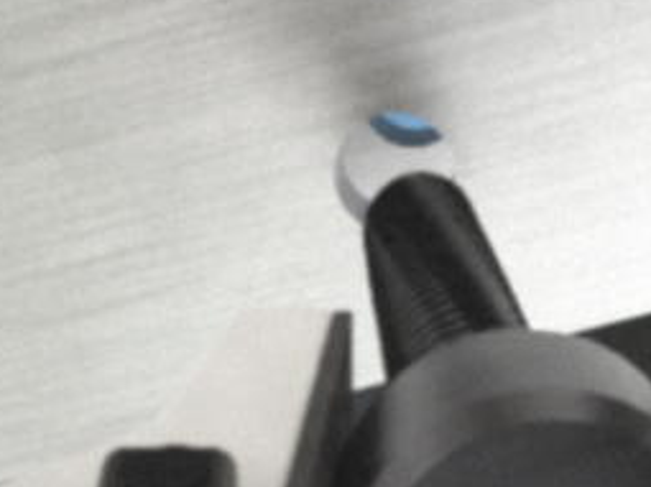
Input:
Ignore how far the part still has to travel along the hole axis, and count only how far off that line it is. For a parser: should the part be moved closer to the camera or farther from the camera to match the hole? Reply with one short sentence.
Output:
It should be moved closer to the camera.

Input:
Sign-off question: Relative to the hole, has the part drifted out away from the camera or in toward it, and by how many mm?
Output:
Out away from the camera, 2.0 mm

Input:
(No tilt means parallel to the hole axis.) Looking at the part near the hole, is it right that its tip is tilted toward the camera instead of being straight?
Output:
No

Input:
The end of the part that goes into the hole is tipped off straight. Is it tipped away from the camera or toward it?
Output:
away

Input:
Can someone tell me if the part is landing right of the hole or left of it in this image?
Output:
It's landing right of it.

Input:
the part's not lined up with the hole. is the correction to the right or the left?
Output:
to the left

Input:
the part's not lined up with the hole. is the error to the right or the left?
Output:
to the right

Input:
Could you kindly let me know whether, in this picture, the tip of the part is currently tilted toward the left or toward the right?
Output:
The tip is tilted toward the left.
